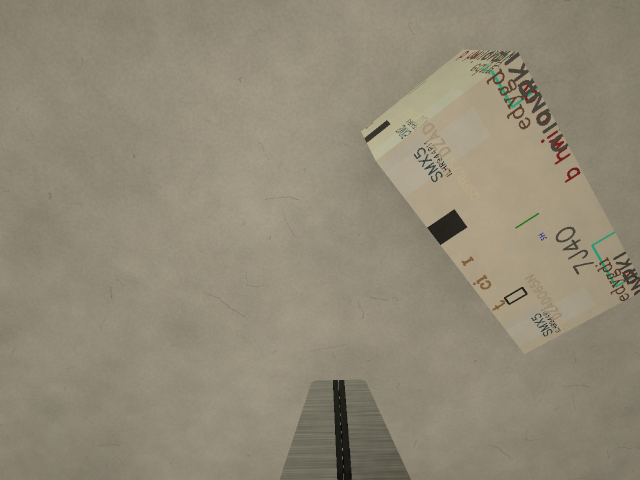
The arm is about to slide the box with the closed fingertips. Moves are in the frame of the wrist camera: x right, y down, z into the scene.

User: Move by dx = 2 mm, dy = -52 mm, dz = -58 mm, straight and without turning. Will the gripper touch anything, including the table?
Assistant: No.

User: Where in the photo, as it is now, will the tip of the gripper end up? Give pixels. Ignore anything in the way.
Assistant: [364, 215]

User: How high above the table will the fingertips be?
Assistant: 58 mm
